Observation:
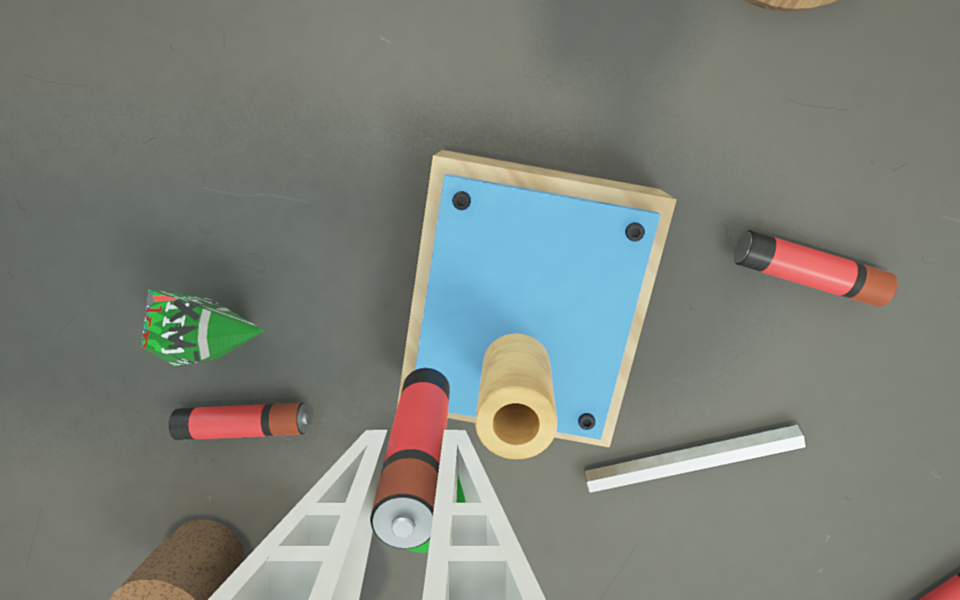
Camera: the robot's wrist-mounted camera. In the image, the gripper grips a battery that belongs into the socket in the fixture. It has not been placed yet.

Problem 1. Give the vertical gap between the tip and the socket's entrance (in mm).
2.9 mm
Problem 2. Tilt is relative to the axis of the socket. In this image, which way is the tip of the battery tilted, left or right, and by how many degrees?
Left, 3.7 degrees
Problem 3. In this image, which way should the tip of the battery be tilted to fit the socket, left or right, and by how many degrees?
Right, 3.7 degrees
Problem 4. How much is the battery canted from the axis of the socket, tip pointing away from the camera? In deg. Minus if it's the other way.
-1.6
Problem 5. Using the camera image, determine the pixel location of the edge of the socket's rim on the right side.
[539, 428]
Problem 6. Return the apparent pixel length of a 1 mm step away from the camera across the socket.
3.9
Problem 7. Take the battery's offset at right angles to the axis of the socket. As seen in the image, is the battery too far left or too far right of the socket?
Too far left
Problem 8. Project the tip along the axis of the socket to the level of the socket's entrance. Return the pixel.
[428, 382]
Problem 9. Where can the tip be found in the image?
[426, 388]
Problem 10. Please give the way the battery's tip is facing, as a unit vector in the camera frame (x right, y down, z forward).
[0.00, -0.34, 0.94]
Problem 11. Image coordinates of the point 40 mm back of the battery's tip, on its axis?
[406, 506]
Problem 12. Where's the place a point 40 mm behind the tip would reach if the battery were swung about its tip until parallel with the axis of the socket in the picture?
[391, 498]
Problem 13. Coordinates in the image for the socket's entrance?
[516, 424]
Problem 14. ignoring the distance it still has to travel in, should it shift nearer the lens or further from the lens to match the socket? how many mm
further from the lens, 7.1 mm
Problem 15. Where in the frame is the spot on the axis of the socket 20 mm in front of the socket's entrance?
[515, 474]
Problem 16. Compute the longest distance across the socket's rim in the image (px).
48 px
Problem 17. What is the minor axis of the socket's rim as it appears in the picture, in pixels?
42 px
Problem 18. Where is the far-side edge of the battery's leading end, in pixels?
[424, 408]
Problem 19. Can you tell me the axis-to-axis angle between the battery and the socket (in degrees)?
4.0°
